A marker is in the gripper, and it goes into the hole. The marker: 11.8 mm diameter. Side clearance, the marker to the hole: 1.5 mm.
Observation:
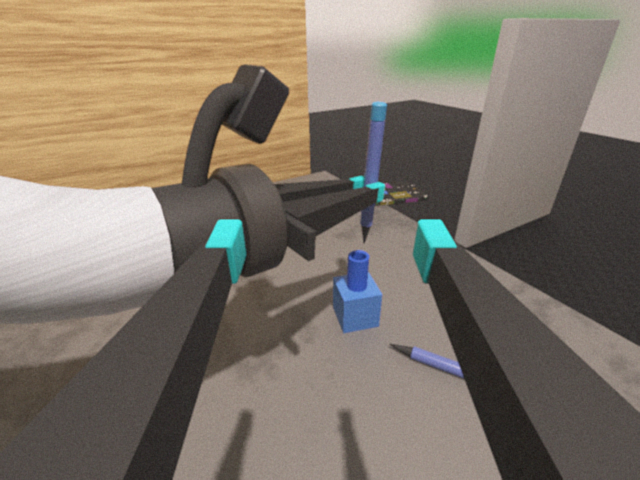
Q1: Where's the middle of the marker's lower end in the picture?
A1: [364, 243]

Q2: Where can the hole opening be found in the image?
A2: [358, 255]

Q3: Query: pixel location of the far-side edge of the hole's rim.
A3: [358, 251]

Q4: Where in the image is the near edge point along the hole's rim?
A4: [358, 259]

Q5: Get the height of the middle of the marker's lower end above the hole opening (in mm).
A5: 9.6 mm

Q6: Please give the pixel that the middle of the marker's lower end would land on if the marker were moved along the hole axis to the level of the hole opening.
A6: [363, 252]

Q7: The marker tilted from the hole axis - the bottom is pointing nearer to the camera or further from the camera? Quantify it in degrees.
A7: further, 2°

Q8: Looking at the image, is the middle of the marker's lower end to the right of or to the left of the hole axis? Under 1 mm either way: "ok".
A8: right

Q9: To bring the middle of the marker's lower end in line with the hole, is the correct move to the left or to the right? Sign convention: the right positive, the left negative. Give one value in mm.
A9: -4.6

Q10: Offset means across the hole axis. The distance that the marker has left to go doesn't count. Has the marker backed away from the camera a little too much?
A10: Yes

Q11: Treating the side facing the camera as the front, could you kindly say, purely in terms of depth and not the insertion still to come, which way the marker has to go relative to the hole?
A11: Toward the front

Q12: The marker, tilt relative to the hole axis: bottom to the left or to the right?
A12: left

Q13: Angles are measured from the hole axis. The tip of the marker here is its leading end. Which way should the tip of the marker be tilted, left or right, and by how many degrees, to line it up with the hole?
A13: Right, 2 degrees
